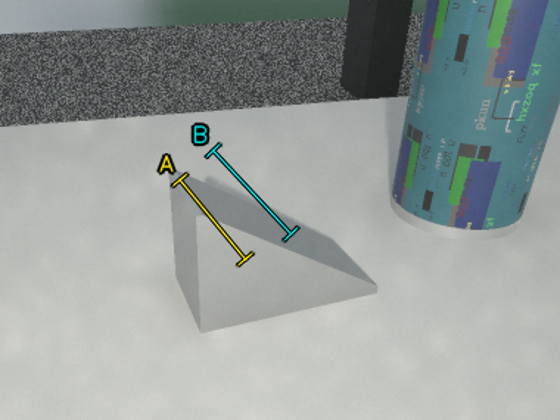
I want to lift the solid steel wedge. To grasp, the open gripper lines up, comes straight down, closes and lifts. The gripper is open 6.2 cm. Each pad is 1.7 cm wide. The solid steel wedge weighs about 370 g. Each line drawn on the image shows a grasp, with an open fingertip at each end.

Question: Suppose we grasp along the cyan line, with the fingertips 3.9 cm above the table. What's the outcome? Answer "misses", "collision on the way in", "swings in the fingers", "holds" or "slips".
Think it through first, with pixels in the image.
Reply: Open fingertips: (213, 150) and (290, 233)
Way in: clear.
Between the pads: nothing. They close 0.4 cm short of it.
Answer: misses
